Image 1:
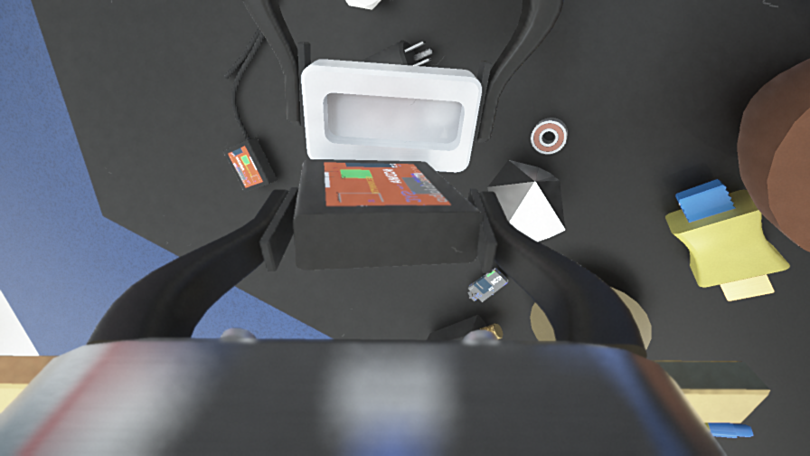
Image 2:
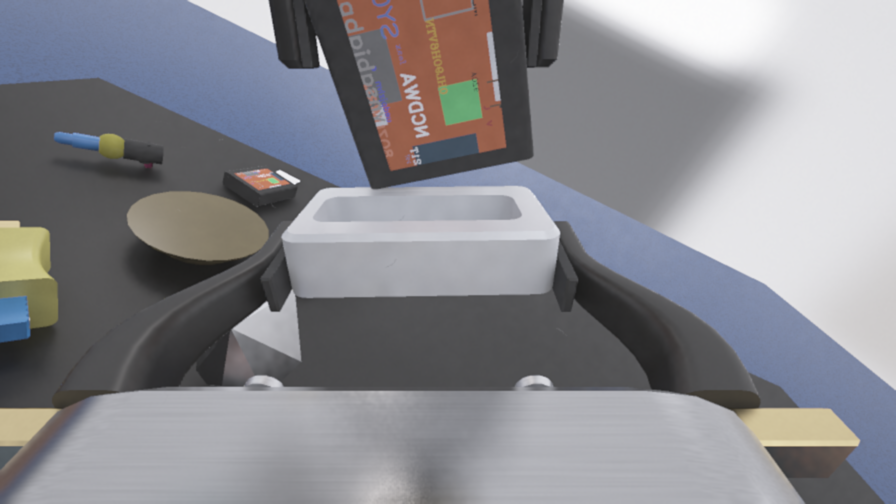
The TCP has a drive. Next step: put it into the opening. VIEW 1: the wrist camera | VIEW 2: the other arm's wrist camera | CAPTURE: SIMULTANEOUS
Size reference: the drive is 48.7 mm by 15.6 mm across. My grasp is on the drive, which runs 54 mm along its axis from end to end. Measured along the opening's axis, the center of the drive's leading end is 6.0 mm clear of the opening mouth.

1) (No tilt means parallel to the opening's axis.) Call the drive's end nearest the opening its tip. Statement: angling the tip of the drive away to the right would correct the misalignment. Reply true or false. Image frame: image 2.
false
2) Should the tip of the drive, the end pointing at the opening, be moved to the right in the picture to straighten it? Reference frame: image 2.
No
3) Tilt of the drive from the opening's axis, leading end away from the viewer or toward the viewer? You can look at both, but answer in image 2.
away
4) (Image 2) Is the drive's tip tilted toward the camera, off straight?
No.
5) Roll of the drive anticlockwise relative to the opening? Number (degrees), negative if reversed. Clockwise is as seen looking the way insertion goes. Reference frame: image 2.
-1
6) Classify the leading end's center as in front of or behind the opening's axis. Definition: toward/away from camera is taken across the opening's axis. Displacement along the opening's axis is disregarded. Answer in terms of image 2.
behind
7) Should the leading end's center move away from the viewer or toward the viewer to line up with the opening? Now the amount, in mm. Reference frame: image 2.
toward, 21.1 mm
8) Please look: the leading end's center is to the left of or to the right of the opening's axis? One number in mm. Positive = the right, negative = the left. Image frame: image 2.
+9.0
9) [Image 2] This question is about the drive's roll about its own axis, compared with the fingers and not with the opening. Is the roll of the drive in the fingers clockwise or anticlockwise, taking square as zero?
clockwise
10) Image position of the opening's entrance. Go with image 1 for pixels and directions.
[393, 123]
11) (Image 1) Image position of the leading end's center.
[367, 179]
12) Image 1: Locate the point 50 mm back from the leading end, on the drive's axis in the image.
[390, 234]
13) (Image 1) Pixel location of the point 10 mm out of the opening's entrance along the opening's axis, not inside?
[392, 131]
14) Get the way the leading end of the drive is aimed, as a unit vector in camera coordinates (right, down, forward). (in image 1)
[-0.21, -0.40, 0.89]
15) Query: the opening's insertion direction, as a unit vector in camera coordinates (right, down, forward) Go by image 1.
[0.00, -0.54, 0.84]
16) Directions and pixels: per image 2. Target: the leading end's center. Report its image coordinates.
[450, 164]
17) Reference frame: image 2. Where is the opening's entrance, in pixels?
[418, 207]
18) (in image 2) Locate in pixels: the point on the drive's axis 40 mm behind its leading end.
[418, 15]
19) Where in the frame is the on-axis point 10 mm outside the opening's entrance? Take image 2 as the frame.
[417, 169]
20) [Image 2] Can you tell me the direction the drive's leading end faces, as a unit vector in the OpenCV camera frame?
[0.20, 0.79, 0.57]
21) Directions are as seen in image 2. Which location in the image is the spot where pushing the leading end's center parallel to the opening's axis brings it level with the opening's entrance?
[450, 183]
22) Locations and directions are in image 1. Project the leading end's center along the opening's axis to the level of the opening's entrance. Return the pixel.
[368, 173]
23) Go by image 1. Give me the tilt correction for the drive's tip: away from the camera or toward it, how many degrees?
Toward the camera, 11°
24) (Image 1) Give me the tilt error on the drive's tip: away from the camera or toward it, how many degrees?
Away from the camera, 11°
